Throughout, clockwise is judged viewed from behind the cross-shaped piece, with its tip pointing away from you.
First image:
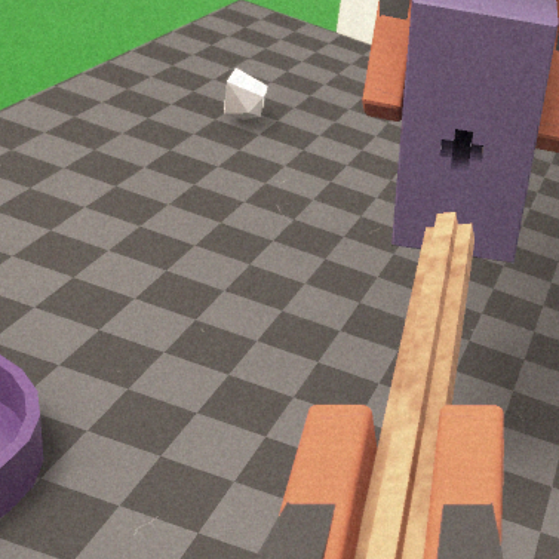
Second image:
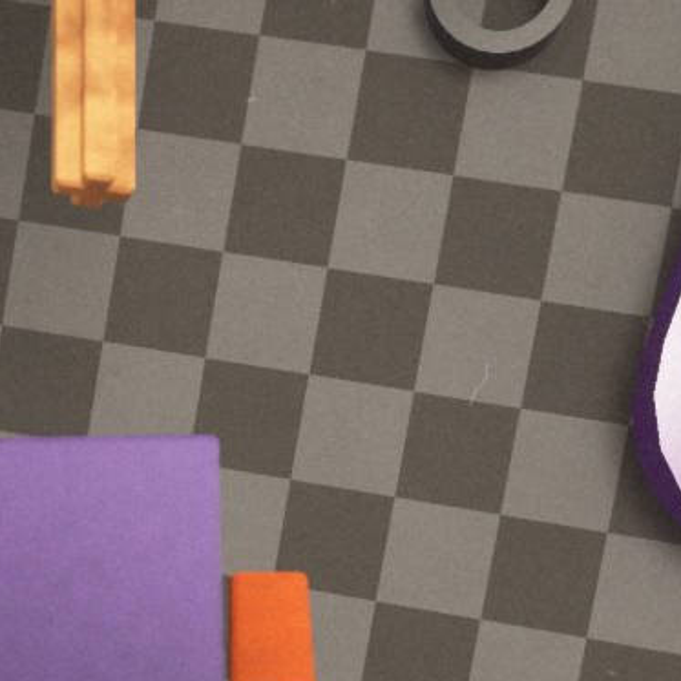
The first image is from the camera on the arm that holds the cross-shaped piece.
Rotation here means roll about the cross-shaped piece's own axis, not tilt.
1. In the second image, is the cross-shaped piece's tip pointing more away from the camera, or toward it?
Toward

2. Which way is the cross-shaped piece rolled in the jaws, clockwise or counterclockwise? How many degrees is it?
Counterclockwise, 7°
